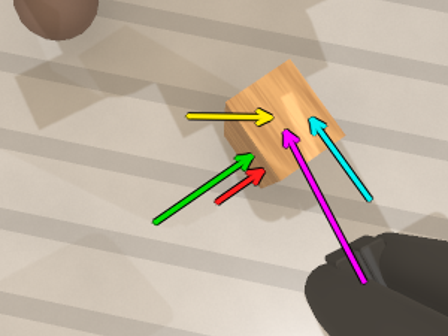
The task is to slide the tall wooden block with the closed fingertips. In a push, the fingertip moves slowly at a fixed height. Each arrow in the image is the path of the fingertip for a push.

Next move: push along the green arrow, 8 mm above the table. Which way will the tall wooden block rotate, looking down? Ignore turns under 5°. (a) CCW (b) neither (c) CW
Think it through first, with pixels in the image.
The push goes from (155, 222) to (250, 156).
In the image, it goes mostly right.
The center of mass is at (272, 135). Projected to the push's height, it's at (266, 144).
The push's line passes through the center of mass.
Pushing right, through the center of mass, slides it with almost no turn.
Answer: b
